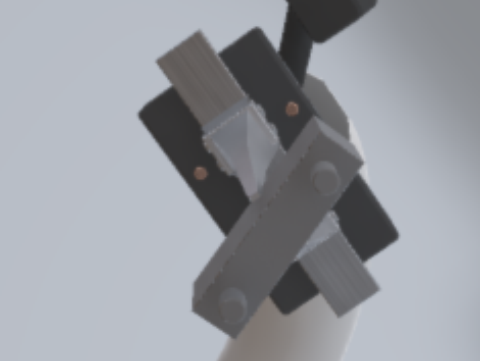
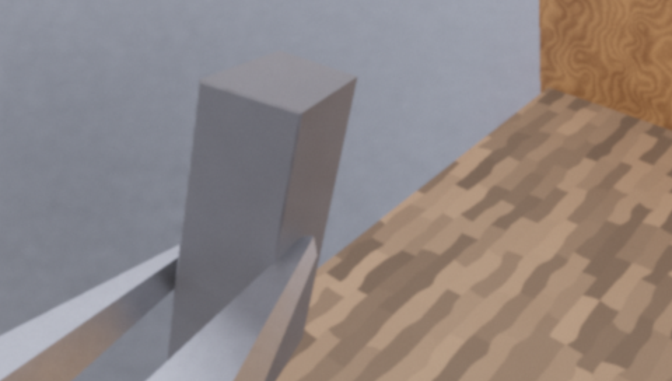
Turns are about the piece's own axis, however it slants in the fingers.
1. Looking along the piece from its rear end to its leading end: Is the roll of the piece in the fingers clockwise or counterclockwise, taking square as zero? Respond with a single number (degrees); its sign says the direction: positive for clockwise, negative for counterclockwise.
19
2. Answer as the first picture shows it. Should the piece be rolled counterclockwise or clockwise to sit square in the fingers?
Clockwise
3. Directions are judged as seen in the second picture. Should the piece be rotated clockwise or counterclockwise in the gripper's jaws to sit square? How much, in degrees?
Counterclockwise, 19 deg
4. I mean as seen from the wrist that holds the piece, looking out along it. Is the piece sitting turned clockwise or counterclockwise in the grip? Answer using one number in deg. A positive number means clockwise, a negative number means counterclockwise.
19
